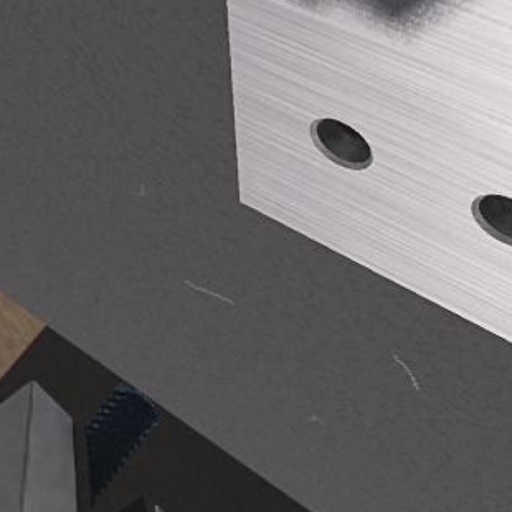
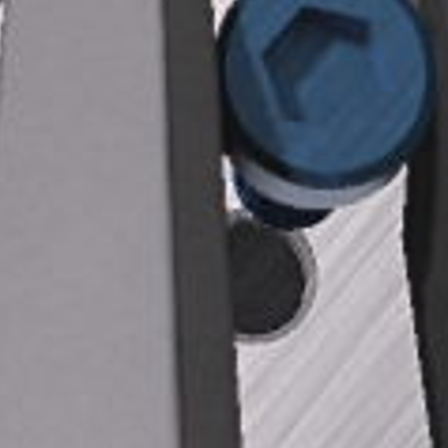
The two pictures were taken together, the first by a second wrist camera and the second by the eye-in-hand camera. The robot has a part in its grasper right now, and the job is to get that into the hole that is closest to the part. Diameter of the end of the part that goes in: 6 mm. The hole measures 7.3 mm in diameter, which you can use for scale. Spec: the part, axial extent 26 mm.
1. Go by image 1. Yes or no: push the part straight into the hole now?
Yes. It's lined up and straight, so guide it straight in.
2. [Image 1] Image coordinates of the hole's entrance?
[340, 144]
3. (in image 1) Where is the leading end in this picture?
[139, 400]
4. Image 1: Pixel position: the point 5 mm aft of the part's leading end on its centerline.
[111, 436]
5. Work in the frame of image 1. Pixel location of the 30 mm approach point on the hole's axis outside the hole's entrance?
[196, 328]
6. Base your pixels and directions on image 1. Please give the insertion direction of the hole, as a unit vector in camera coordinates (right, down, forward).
[0.63, -0.70, 0.33]
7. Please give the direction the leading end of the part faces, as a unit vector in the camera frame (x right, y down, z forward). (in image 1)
[0.63, -0.71, 0.33]
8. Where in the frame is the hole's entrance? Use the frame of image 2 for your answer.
[252, 274]
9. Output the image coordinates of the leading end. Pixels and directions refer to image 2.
[288, 171]
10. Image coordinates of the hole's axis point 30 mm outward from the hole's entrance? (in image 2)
[278, 205]
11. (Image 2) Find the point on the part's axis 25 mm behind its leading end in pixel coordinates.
[324, 71]
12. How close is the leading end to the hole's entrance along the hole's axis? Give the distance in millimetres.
40.4 mm
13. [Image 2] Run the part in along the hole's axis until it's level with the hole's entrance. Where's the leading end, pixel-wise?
[251, 272]
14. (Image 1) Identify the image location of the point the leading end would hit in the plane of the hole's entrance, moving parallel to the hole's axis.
[340, 145]
